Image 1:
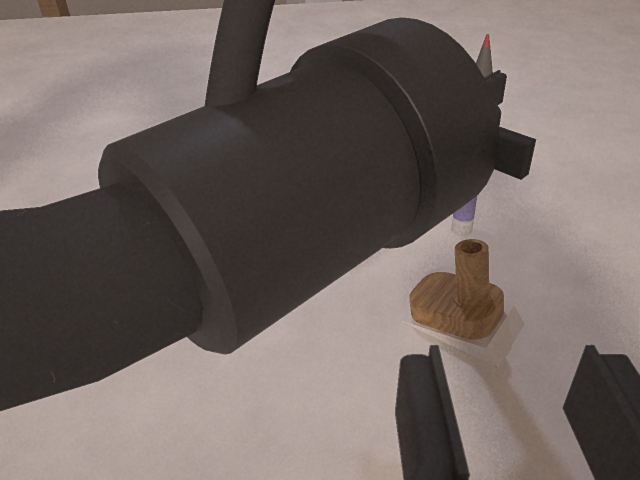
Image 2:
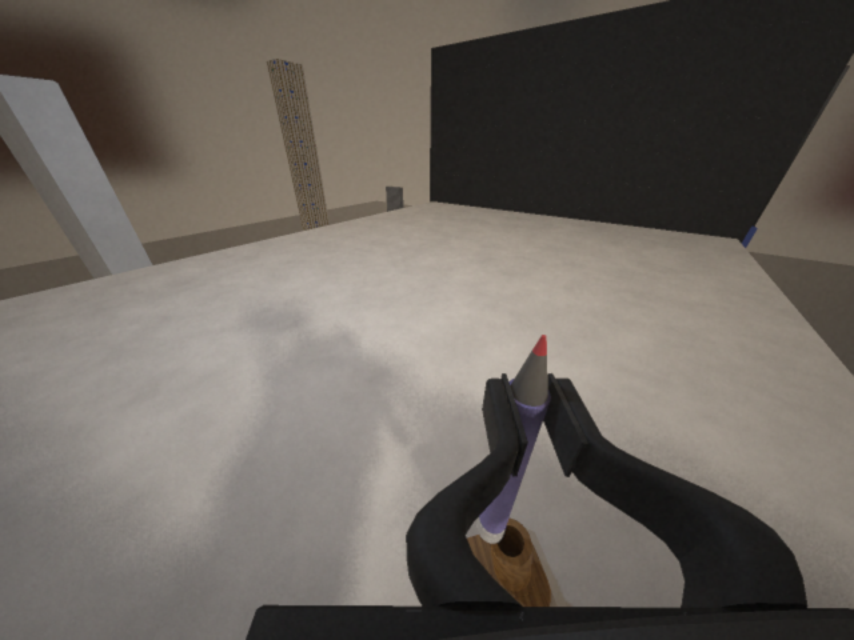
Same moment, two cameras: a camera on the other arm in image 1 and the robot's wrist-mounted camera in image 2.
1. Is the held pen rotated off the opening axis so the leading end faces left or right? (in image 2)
Left
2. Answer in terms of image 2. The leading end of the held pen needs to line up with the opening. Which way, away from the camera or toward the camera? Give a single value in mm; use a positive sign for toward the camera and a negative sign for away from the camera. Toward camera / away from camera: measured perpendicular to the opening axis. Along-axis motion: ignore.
2.0
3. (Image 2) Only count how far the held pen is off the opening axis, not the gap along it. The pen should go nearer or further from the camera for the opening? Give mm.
Nearer, 2.0 mm.
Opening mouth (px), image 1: [471, 247]
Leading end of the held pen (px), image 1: [461, 230]
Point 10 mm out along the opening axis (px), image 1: [470, 231]
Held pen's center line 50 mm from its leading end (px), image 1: [472, 147]
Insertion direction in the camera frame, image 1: [0.17, 0.84, 0.51]
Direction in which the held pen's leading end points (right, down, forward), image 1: [0.06, 0.77, 0.63]
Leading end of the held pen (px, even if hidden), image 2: [489, 528]
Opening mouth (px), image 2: [510, 540]
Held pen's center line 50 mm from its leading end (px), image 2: [508, 464]
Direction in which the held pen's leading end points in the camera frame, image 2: [0.01, 0.83, 0.56]
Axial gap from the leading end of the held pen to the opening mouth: 6.4 mm
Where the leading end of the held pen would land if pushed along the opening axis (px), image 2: [490, 534]
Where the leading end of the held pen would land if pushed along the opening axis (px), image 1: [461, 241]
